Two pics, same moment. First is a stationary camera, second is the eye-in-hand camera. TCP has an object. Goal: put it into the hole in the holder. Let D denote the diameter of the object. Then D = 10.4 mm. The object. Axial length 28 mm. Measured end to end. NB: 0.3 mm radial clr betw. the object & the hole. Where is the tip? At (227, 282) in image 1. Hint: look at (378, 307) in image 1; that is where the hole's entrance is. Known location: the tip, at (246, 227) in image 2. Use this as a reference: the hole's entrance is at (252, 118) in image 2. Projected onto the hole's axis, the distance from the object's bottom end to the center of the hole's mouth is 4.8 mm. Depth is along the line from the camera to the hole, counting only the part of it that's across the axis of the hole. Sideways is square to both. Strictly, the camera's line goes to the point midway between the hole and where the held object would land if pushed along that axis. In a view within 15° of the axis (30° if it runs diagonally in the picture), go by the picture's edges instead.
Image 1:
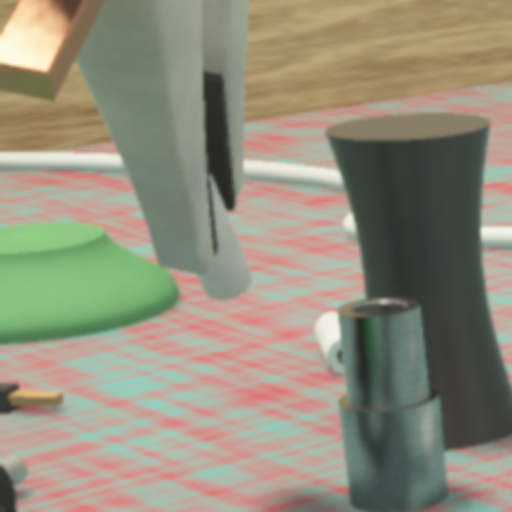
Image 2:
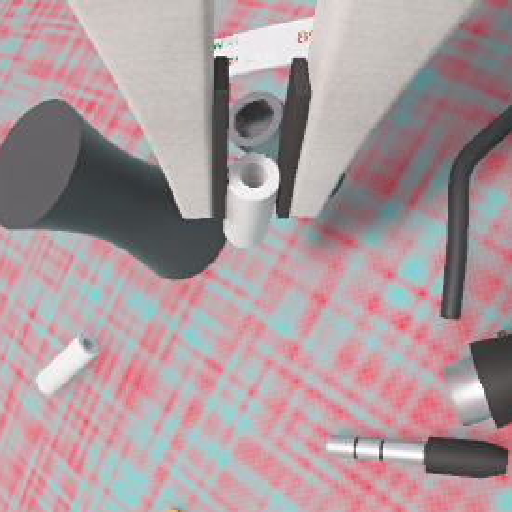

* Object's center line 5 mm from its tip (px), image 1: (220, 265)
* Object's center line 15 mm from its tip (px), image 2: (249, 202)
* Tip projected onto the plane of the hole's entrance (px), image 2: (255, 232)
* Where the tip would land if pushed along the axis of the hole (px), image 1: (230, 304)
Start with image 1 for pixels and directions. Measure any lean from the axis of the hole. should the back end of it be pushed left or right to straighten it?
right
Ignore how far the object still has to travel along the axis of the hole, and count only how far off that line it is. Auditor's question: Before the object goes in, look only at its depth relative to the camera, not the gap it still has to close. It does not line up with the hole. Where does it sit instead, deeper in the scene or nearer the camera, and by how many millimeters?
Deeper in the scene, 14 mm
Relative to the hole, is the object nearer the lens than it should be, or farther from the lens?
Farther
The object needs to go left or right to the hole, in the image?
Right
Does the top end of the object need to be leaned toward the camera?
No
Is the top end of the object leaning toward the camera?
Yes
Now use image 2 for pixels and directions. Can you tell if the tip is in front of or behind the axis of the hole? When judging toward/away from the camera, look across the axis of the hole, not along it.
In front
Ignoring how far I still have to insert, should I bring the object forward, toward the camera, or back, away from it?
I should bring it back.
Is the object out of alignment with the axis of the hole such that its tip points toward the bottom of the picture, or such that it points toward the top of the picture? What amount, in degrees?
24° down
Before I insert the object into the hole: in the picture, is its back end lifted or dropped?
Lifted
